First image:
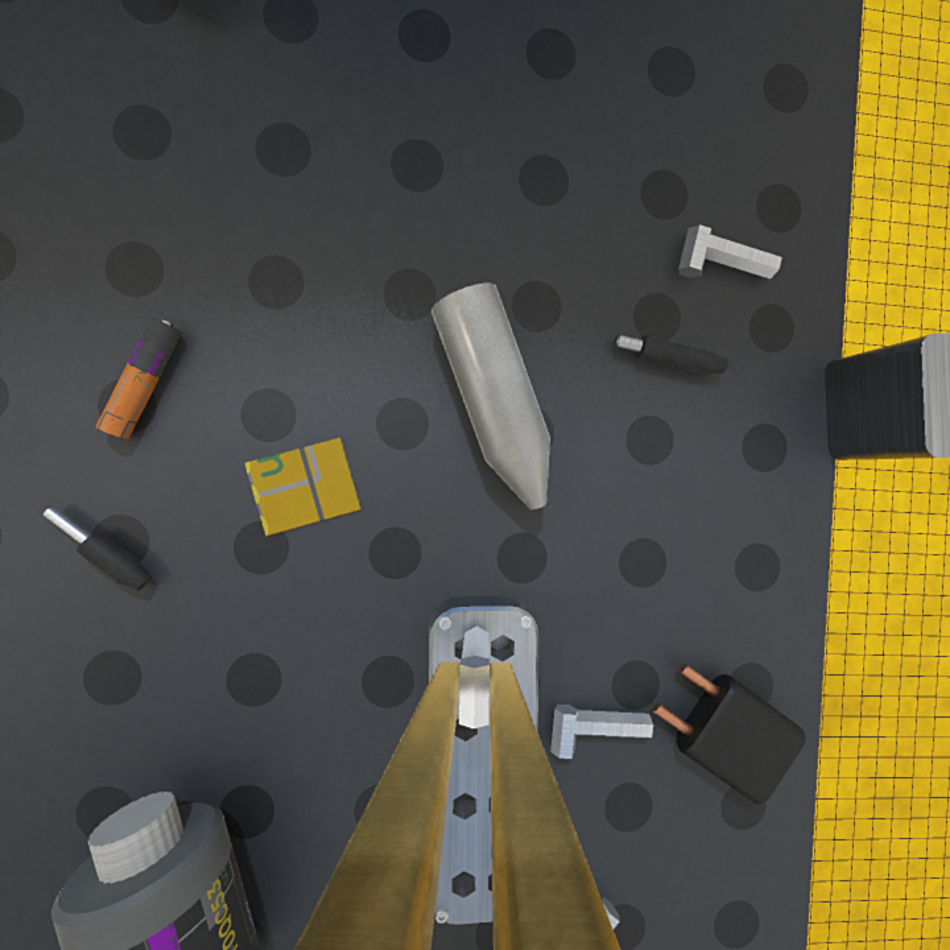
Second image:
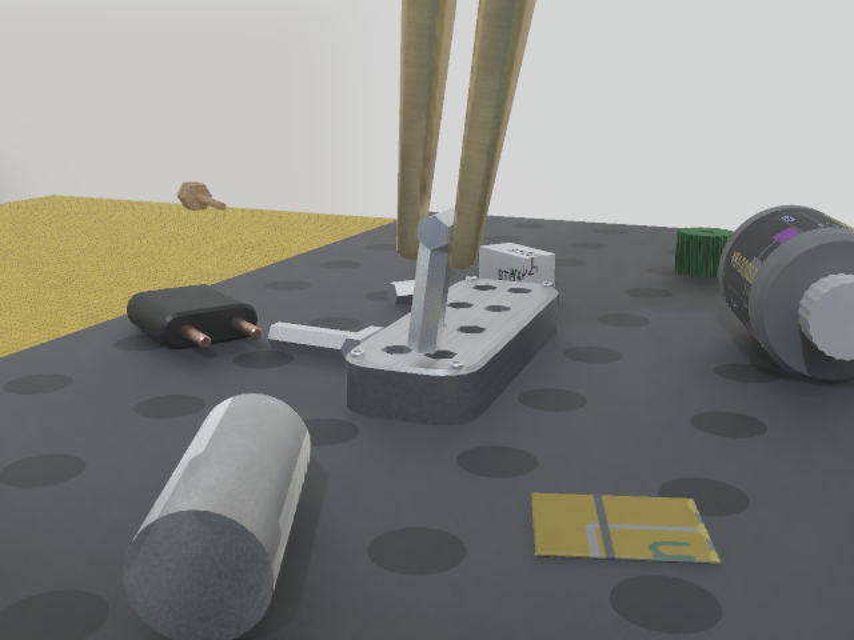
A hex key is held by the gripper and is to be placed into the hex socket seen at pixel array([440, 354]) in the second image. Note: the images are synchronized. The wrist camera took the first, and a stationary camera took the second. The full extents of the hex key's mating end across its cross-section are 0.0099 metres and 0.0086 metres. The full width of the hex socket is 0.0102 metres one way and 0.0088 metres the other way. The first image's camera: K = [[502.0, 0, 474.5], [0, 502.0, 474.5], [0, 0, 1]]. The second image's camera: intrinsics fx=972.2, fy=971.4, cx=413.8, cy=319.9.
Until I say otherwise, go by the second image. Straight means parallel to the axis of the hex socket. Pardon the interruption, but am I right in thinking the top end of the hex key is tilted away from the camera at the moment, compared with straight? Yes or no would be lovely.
No
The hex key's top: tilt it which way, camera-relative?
Away from the camera.
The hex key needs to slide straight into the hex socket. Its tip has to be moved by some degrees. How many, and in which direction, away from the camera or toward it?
3 degrees, toward the camera.
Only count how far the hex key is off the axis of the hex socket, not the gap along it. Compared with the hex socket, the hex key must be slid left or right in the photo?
Right
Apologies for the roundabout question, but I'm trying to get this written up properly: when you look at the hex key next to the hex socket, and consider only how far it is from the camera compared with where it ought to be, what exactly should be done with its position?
Move it farther from the camera
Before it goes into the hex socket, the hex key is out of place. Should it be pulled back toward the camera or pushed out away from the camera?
Pushed out
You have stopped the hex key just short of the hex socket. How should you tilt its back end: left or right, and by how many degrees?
Left, 7°
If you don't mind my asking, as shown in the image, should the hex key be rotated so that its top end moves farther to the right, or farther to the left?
Its top end should move 7° farther to the left.
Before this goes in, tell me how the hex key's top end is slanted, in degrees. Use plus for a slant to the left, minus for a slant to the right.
-7°
